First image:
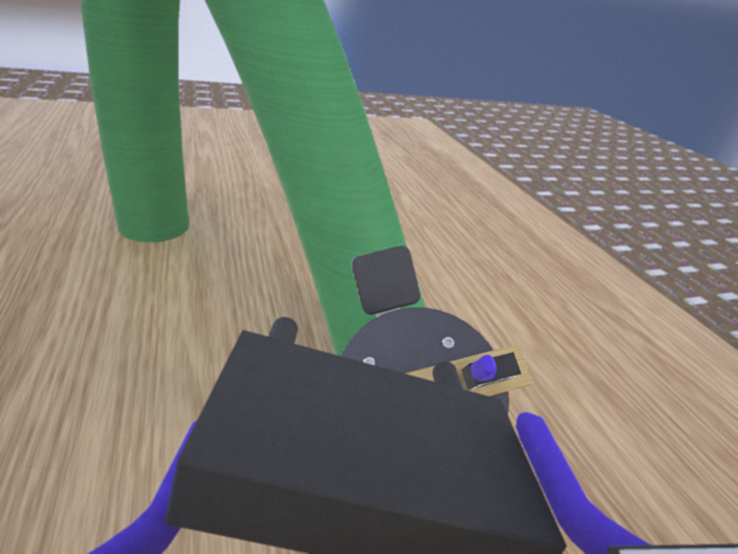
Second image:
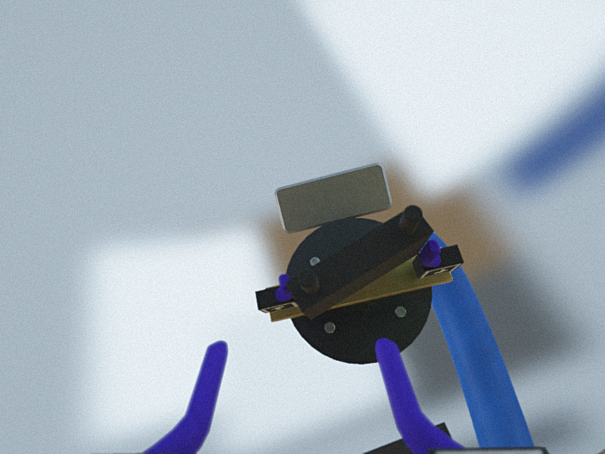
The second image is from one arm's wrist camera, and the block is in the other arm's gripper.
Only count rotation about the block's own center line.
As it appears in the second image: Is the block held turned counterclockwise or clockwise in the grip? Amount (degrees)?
counterclockwise, 18°

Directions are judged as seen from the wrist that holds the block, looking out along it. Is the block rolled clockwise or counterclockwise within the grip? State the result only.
clockwise
